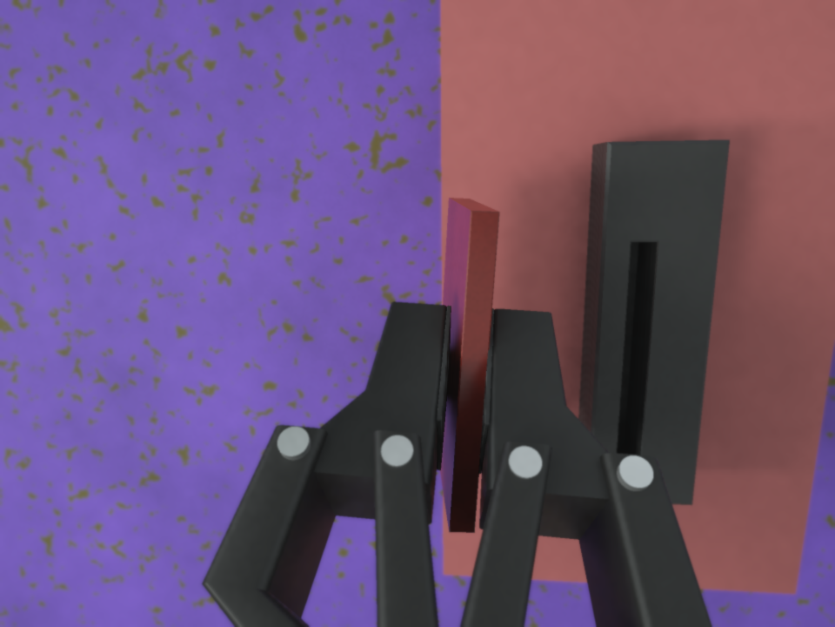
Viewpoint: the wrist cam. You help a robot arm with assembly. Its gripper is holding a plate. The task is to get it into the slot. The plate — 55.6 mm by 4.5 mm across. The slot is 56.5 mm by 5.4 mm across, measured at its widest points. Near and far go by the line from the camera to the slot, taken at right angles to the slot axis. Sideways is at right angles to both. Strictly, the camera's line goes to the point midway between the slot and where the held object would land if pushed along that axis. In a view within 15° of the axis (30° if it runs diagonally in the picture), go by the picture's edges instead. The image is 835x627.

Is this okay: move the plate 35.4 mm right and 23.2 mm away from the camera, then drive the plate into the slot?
Not yet. Tilt the plate's rear end 8° left and 3° toward the camera, pivoting on its leading end. Twist it 4° counterclockwise, as seen from its rear end. Then make that move, and push it straight in.
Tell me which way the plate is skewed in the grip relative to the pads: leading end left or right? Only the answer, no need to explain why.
left
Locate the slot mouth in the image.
(635, 368)
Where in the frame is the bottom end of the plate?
(451, 323)
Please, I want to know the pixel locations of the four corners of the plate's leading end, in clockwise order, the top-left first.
(448, 197), (469, 198), (453, 437), (434, 436)
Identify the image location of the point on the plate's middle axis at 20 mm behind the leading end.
(460, 349)
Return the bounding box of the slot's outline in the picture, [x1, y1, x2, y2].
[614, 242, 657, 483]
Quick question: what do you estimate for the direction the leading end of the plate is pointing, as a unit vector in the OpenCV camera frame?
[-0.04, -0.24, 0.97]
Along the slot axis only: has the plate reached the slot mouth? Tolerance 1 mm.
yes
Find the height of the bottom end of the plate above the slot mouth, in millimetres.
0.6
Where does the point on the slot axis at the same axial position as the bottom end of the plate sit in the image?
(635, 369)
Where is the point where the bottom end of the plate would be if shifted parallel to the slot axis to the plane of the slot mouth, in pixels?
(451, 322)
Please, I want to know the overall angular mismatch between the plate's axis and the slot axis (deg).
8
